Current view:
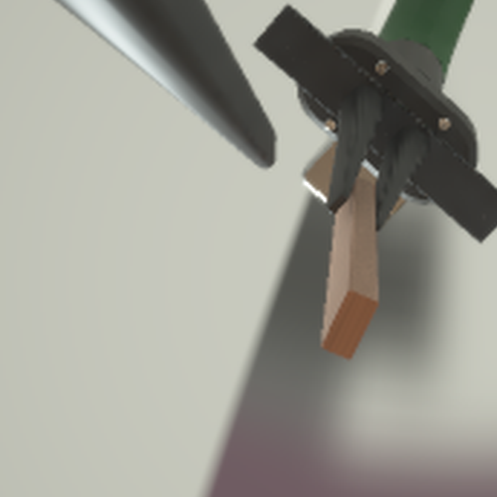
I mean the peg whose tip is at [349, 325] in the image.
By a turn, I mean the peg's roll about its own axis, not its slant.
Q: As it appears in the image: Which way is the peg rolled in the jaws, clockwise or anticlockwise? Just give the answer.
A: Anticlockwise

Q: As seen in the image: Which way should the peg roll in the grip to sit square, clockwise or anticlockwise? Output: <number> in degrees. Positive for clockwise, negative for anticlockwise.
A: +16

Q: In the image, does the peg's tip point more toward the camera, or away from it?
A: Toward

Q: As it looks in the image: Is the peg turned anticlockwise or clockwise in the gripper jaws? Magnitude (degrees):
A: Anticlockwise, 16°

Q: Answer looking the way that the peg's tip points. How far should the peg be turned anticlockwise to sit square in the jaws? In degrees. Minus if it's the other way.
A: +16
